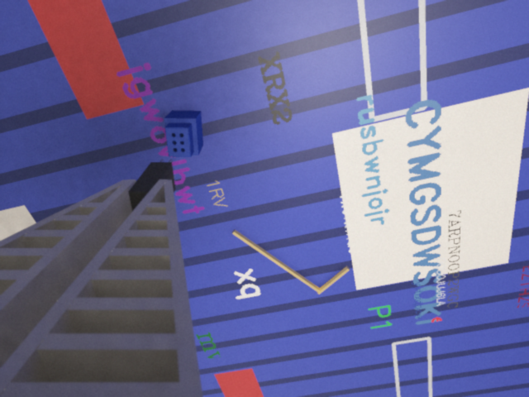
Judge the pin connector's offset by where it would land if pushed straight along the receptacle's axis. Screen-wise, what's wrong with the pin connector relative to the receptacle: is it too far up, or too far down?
It's too far down on the screen.

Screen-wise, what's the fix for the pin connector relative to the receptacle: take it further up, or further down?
Take it further up on the screen.
